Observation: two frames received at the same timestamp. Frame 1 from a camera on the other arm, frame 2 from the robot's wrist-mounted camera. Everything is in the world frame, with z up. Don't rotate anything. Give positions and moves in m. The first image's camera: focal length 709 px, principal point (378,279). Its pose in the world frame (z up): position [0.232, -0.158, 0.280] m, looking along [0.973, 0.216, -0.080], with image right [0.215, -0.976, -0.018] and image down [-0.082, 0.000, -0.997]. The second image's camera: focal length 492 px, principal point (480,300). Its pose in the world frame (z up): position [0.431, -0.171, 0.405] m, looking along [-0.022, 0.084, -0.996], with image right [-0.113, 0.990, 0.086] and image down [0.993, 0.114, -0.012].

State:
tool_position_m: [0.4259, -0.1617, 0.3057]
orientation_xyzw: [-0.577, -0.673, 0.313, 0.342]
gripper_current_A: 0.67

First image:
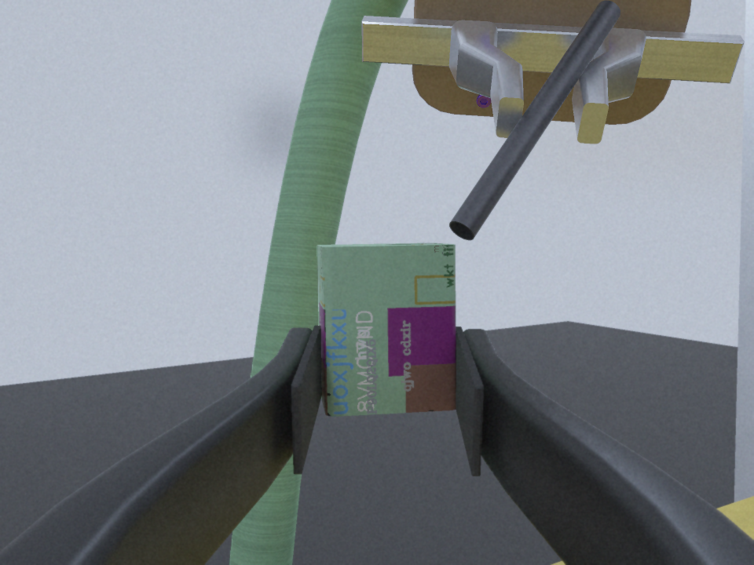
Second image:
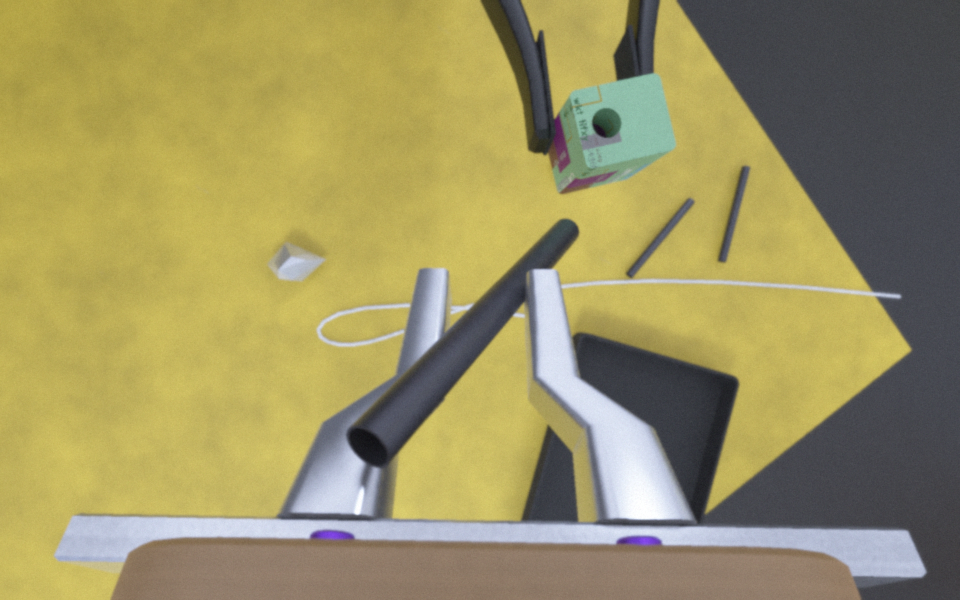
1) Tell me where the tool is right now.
[0.4259, -0.1617, 0.3057]
